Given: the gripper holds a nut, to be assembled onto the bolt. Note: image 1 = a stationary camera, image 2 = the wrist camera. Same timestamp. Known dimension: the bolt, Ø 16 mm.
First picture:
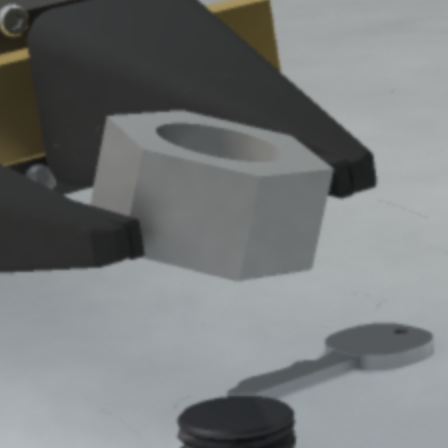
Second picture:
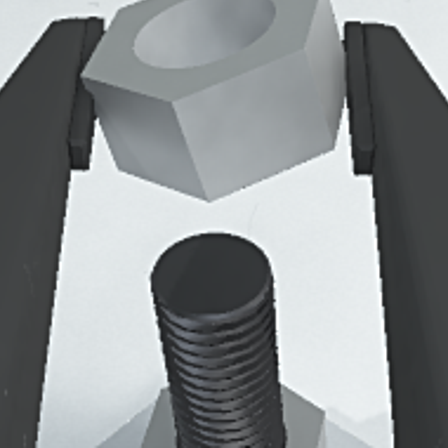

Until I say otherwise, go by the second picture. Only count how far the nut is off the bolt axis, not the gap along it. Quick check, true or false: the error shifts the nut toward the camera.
False
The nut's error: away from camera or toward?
Away from the camera.
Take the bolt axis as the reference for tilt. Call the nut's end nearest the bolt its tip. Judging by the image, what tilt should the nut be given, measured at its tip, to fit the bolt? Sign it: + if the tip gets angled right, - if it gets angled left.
-11.5°
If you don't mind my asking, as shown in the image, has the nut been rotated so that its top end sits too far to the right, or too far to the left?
Its top end sits 11.5° too far to the left.
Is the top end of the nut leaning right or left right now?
Left
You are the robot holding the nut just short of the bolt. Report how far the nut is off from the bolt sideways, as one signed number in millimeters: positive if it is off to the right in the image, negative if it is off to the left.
+4.9 mm
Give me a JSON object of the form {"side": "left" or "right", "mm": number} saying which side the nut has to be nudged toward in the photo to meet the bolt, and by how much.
{"side": "left", "mm": 4.9}
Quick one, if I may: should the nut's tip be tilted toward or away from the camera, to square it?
Away
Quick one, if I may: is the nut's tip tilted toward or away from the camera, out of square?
Toward
